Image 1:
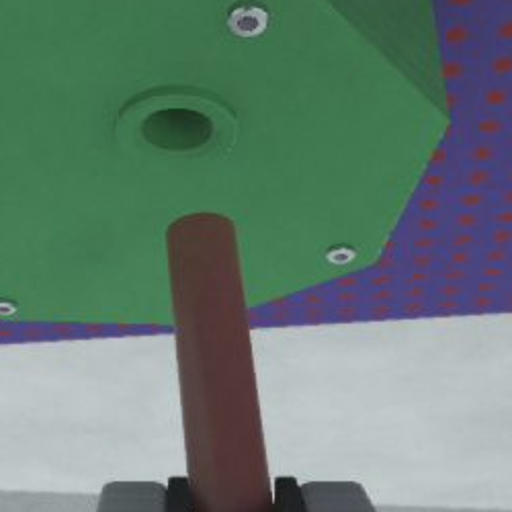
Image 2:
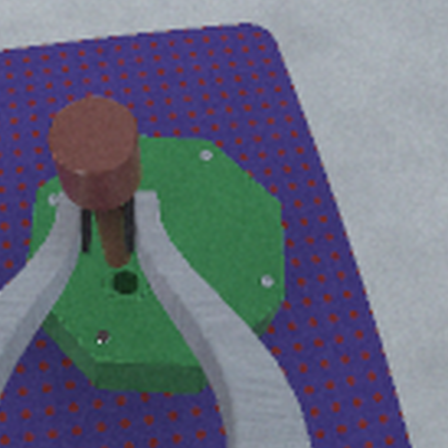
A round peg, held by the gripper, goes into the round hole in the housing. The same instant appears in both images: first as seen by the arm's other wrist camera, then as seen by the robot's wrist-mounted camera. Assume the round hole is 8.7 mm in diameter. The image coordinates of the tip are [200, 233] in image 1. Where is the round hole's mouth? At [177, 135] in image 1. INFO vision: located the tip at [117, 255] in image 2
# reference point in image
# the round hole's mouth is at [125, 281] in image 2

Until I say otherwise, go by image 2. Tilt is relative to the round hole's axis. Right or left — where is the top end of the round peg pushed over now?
It is pushed over to the left.
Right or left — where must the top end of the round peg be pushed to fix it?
It must be pushed to the right.
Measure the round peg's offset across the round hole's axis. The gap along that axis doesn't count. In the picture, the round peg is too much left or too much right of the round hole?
Too much left
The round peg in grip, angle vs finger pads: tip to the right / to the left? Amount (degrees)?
Right, 4.9°
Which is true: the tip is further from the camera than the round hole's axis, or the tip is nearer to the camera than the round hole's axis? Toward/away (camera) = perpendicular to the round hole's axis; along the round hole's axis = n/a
Further
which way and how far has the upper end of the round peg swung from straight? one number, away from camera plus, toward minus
-4.9°
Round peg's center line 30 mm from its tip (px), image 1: [228, 477]
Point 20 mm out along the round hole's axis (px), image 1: [176, 286]
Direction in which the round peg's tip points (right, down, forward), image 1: [-0.09, -0.86, 0.50]
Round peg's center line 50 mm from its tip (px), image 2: [102, 182]
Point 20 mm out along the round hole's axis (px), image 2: [127, 254]
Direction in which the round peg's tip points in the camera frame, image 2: [0.09, 0.43, 0.90]
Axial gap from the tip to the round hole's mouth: 11 mm
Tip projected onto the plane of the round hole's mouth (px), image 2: [117, 270]
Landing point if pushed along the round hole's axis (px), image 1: [199, 155]
